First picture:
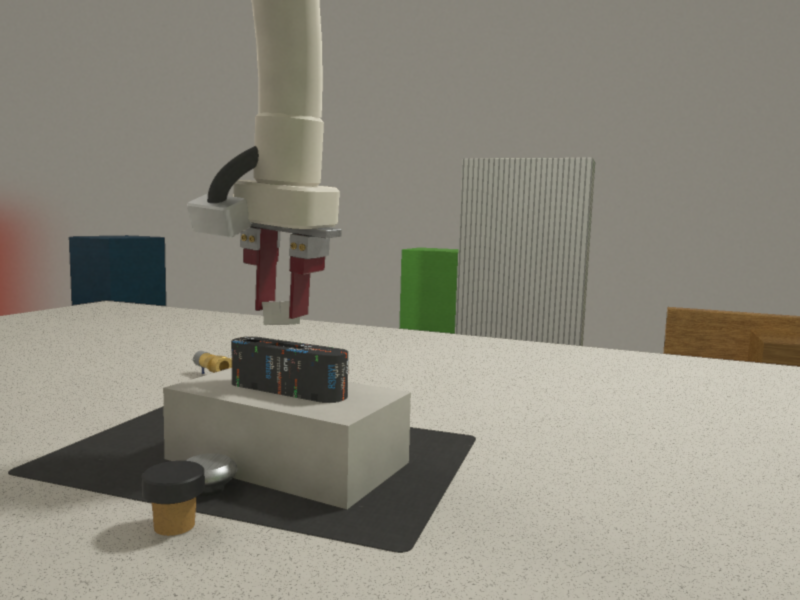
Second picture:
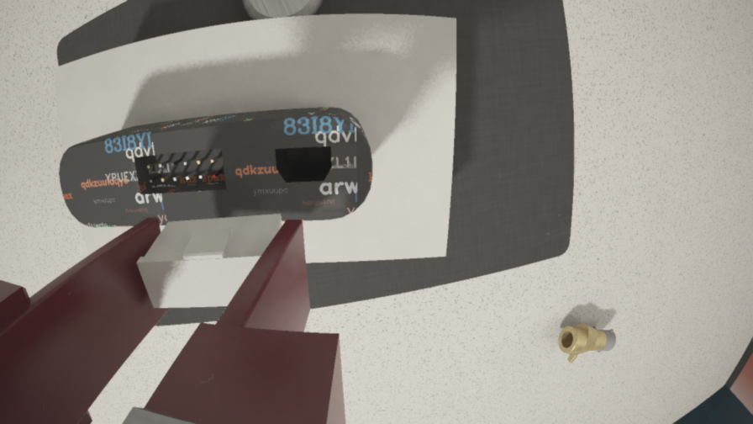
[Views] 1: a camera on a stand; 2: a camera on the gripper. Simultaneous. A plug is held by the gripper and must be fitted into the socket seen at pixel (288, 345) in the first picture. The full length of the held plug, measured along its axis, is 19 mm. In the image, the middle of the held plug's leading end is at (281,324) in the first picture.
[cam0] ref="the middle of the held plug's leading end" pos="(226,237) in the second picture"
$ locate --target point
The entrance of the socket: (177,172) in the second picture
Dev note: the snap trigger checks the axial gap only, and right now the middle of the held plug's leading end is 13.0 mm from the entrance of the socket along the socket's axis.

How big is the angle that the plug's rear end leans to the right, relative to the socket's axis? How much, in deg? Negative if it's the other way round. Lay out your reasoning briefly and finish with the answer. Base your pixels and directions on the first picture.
Leading end at (281,324)
10 mm back along its center line: (281,312)
If it were straight, that would be at (281,312)
The difference has a component of 0.7 px to the left
At about 1.27 px/mm, that's 0.7 / 1.27 = 0.6 mm
Its rear end leans asin(0.6 / 10) = 3° that way, so its leading end points to the right
So: -3
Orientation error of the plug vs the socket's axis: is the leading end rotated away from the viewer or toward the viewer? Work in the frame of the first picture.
Toward
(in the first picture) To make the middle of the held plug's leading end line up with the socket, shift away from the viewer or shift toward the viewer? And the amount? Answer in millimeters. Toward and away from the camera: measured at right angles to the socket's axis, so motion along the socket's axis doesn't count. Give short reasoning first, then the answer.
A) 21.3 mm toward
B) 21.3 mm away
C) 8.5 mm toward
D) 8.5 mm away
The first picture: leading end at (281,324), socket at (288,345)
The second picture: leading end at (226,237), socket at (177,172)
Let g be the gap along the axis, d the offset away from the first picture's camera, and s the offset to the right in the first picture
s ≈ -5.3 mm
In the first picture it looks 17.1 mm out along the axis: 0.98 g + 0.2 d = 17.1
In the second picture it looks 19.3 mm across the axis (down is positive): 0.97 d + 0.25 s = 19.3
Solving: g = 13.1 mm, d = 21.3 mm
So: A
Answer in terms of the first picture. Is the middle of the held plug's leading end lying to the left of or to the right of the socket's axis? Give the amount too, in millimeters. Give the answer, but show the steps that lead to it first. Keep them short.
Leading end at (281,324), socket at (288,345)
Gap along the axis ≈ 13.0 mm
Pushed straight in, it lands at (281,340)
Its miss has a component of 6.8 px to the left
Scale that way ≈ 1.29 px/mm
Offset = 6.8 / 1.29 = 5.3 mm
So: Left, 5.3 mm
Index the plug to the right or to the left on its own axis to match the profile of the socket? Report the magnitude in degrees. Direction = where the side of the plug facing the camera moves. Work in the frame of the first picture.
Right, 1°
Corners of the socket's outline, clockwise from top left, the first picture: (269,344), (278,342), (307,346), (299,349)
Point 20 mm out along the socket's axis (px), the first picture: (288,320)
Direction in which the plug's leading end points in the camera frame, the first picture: [0.04, 1.00, 0.02]
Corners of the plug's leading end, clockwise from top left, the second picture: (168,221), (280,213), (285,253), (178,259)
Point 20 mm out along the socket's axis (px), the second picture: (140,196)
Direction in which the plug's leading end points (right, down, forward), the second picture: [-0.20, -0.42, 0.89]
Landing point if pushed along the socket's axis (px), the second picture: (240,217)
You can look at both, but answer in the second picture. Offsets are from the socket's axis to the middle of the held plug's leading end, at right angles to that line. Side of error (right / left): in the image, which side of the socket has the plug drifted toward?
Right
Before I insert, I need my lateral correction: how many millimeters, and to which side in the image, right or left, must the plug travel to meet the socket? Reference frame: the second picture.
17.2 mm, left
